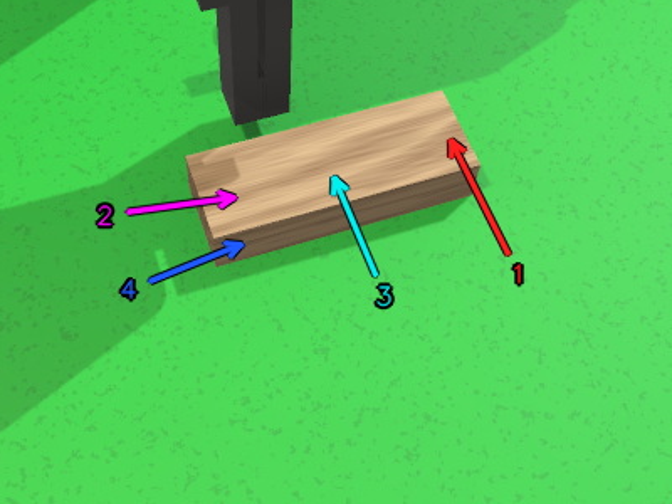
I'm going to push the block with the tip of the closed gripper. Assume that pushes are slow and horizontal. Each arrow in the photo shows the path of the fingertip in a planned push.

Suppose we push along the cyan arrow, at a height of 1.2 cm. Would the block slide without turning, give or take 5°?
Yes
